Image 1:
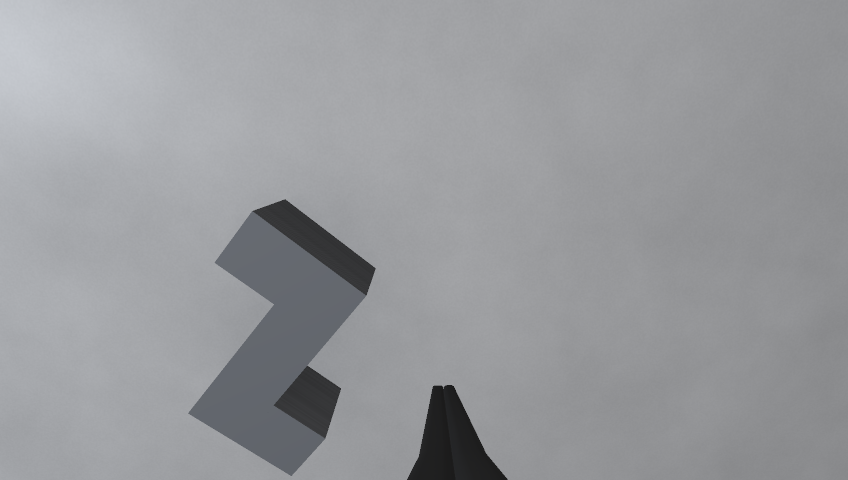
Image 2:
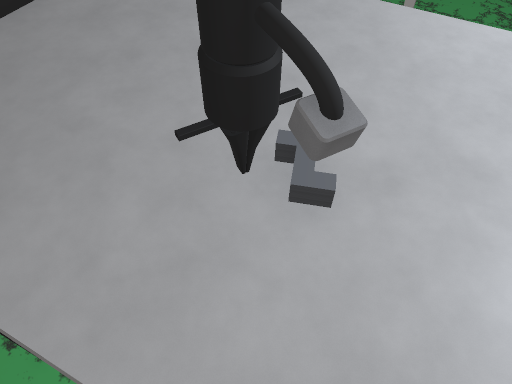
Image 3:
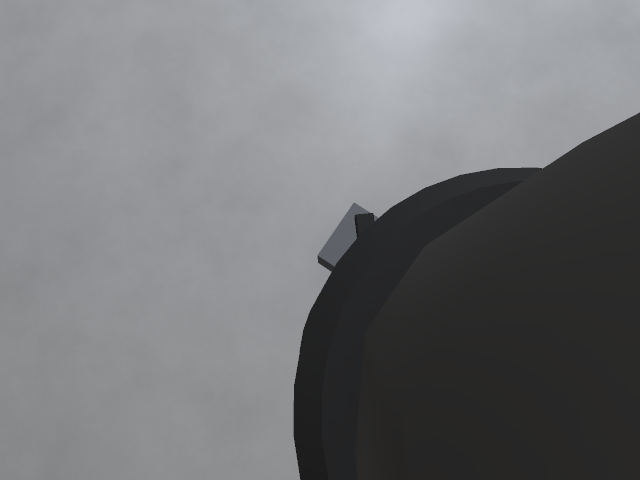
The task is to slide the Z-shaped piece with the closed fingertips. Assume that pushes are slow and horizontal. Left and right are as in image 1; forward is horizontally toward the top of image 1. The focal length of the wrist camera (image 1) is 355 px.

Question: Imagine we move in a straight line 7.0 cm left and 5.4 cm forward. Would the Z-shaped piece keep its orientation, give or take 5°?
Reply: No.

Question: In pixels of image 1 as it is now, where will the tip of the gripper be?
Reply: (231, 259)

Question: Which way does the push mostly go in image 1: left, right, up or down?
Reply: left

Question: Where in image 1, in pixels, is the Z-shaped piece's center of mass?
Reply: (288, 335)
